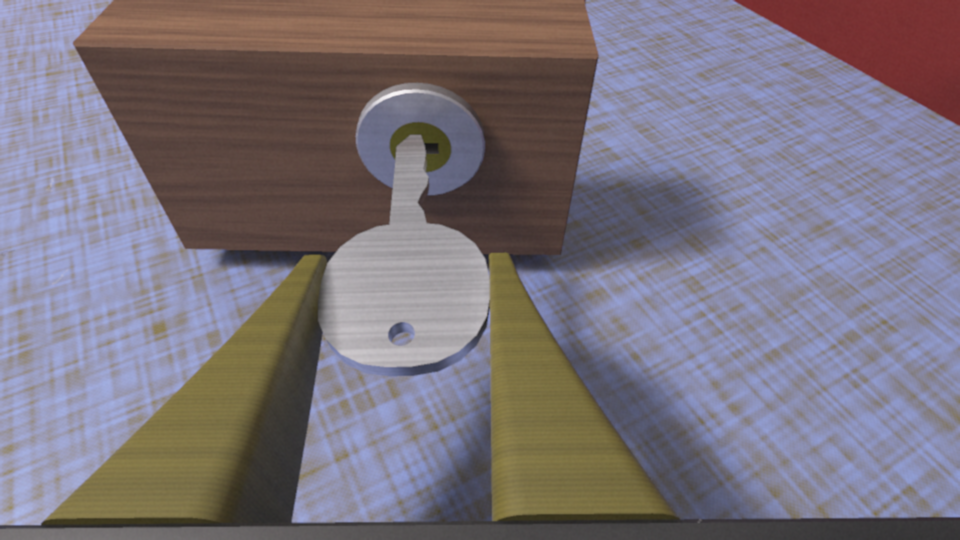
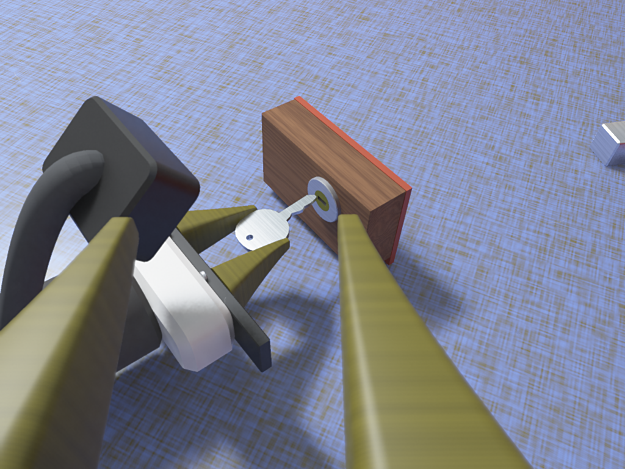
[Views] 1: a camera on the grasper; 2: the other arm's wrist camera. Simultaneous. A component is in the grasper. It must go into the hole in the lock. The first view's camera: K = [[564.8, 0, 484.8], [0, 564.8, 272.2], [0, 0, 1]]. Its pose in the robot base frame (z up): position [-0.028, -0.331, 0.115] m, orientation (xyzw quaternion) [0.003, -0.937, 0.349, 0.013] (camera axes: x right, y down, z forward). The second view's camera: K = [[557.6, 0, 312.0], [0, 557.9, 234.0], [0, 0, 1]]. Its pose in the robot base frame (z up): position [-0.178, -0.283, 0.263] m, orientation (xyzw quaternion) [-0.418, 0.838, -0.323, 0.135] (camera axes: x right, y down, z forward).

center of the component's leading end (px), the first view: (416, 139)
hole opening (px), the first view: (420, 148)
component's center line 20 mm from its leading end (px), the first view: (410, 218)
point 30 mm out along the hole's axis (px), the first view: (408, 255)
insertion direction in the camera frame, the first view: [0.00, -0.76, 0.65]
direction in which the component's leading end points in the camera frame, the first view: [-0.02, -0.82, 0.57]
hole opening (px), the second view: (321, 200)
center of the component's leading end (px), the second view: (315, 197)
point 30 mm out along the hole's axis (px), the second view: (277, 224)
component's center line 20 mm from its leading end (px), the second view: (286, 216)
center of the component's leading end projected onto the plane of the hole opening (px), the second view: (322, 193)
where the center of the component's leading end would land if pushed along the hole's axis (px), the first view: (417, 125)
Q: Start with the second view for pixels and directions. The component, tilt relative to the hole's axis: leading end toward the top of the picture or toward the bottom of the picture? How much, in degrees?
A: 5 degrees up
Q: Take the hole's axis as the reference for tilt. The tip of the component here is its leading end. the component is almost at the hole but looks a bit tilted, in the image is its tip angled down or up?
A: its tip is angled up.
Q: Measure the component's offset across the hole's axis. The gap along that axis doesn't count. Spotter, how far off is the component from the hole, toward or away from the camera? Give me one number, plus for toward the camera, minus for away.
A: +4.3 mm
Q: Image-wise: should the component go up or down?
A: Down
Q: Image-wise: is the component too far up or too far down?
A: Too far up
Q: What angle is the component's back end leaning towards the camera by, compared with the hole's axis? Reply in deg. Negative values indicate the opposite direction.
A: -4
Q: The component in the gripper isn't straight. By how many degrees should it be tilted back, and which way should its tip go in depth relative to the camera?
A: 4°, tip away from the camera
